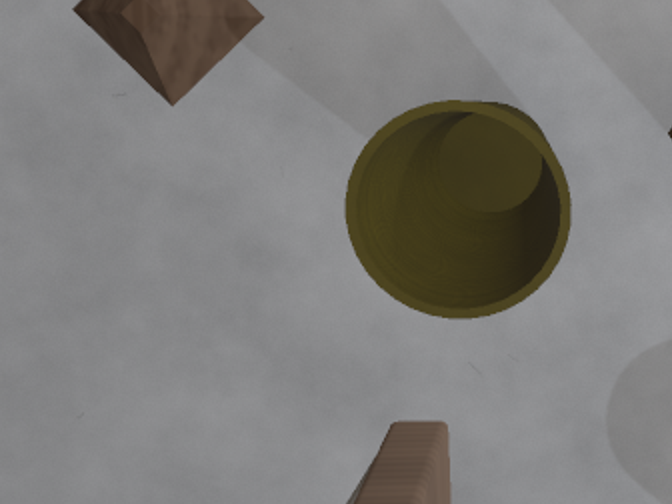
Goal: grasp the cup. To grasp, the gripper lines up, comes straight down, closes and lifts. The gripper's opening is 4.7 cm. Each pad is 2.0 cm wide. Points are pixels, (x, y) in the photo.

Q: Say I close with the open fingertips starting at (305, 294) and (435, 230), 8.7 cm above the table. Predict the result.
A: The fingers miss it, and close on air.
